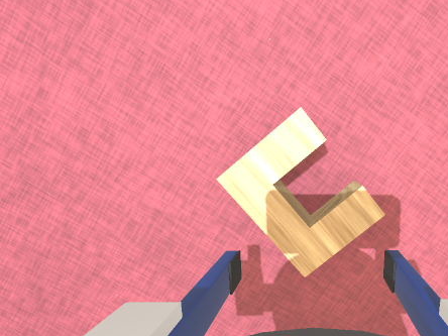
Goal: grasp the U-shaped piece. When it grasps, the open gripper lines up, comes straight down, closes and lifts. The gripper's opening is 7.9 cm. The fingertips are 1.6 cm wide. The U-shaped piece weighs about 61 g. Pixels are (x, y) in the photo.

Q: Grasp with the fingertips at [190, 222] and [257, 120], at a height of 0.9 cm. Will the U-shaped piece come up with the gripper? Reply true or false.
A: false
